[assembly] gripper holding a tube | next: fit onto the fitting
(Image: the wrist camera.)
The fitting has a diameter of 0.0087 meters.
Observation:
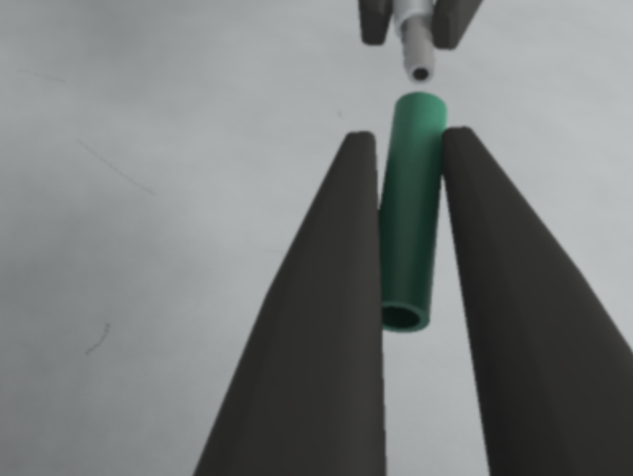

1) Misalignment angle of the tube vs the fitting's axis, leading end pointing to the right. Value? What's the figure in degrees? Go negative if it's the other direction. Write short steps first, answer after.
Leading end at (421, 109)
50 mm back along its center line: (398, 298)
If it were straight, that would be at (439, 283)
The difference has a component of 42.6 px to the left
At about 5.23 px/mm, that's 42.6 / 5.23 = 8.1 mm
Its back end leans asin(8.1 / 50) = 9° that way, so its leading end points to the right
=> +9
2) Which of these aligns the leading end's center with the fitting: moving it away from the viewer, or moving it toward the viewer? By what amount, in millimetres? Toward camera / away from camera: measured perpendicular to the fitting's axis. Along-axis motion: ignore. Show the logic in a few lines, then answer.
Leading end at (421, 109), fitting at (420, 74)
Gap along the axis ≈ 17.8 mm
Pushed straight on, it lands at (416, 63)
Its miss has a component of 11.0 px toward the viewer
Scale that way ≈ 3.07 px/mm
Offset = 11.0 / 3.07 = 3.6 mm
=> Away, 3.6 mm
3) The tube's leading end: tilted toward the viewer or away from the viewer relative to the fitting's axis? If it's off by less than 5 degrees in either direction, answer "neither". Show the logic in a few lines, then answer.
If it were straight, the tube would be seen about 41° from end-on
It's seen about 48° from end-on
Its back end leans 48 - 41 = 7° away from the viewer, so its leading end points toward the viewer
=> Toward
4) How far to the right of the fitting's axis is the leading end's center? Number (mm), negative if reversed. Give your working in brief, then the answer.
Leading end at (421, 109), fitting at (420, 74)
Gap along the axis ≈ 17.8 mm
Pushed straight on, it lands at (416, 63)
Its miss has a component of 3.3 px to the left
Scale that way ≈ 3.89 px/mm
Offset = 3.3 / 3.89 = 0.8 mm
=> -0.8
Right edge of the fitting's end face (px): (433, 72)
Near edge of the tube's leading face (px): (418, 90)
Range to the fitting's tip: 19.3 cm
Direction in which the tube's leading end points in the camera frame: [0.13, -0.75, 0.65]
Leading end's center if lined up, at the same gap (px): (425, 120)
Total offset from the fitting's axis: 3.7 mm
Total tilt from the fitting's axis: 11 degrees
